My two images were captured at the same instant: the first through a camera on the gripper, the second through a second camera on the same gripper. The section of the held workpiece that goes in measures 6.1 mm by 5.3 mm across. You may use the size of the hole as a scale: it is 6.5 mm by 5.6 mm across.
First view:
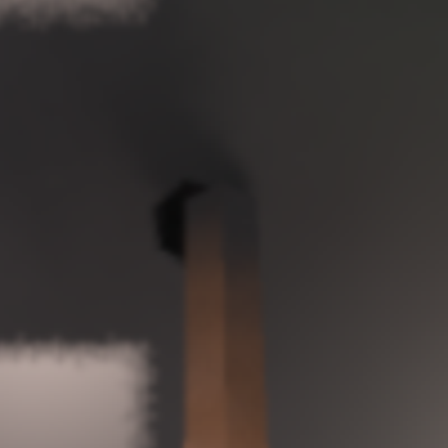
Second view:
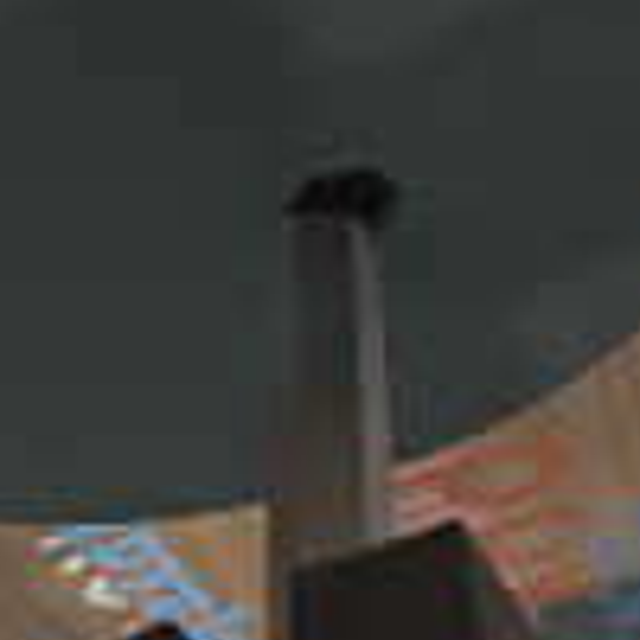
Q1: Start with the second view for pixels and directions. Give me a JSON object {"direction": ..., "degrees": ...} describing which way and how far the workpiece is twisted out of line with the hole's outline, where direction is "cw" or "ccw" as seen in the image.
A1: {"direction": "cw", "degrees": 6}

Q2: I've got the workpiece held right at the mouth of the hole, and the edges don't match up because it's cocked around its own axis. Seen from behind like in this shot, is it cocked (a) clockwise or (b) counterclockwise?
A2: a

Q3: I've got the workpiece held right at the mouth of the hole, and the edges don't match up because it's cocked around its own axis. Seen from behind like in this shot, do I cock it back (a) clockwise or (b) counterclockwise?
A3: b

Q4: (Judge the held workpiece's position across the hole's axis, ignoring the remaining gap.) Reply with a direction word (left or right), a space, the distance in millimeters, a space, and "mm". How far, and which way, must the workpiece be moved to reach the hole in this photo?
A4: right 1.7 mm

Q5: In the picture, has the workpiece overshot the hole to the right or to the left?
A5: It has overshot to the left.

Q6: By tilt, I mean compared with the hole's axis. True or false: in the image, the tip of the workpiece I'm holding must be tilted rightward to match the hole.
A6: False

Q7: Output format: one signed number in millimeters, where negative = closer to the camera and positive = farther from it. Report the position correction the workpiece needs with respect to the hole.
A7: -1.9

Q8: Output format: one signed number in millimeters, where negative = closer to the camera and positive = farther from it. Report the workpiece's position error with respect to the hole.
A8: 1.9

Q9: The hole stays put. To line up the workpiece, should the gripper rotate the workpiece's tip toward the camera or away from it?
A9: Rotate the tip 16° toward the camera.
